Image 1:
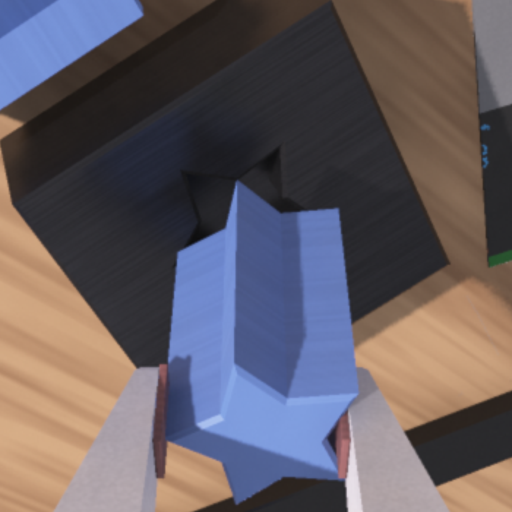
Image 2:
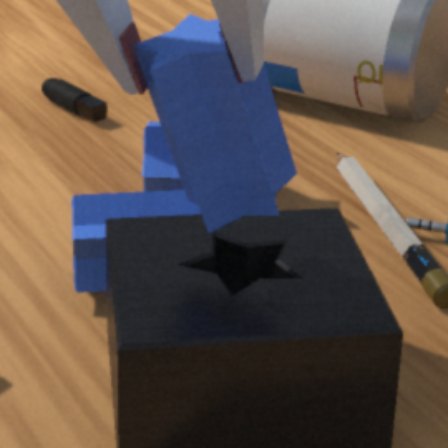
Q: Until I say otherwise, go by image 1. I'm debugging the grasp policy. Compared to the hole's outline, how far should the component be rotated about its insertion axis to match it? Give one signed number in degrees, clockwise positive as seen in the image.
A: -27°

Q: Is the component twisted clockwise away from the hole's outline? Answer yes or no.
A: Yes

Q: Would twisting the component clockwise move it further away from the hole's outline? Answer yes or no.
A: Yes

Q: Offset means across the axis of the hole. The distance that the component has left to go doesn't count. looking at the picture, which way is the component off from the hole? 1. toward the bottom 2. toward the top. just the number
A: 2

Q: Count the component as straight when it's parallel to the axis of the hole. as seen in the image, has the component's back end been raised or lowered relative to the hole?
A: it's been lowered.

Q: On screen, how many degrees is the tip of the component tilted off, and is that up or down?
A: 10°, up

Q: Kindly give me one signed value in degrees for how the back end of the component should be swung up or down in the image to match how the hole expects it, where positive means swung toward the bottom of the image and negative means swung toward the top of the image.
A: -10°

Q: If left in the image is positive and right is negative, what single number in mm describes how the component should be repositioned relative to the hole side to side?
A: -1 mm

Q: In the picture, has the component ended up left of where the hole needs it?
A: Yes

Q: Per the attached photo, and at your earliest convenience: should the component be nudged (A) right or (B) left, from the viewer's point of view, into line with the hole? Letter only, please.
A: A

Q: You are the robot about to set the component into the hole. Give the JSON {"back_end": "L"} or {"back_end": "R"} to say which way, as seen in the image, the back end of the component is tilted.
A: {"back_end": "L"}
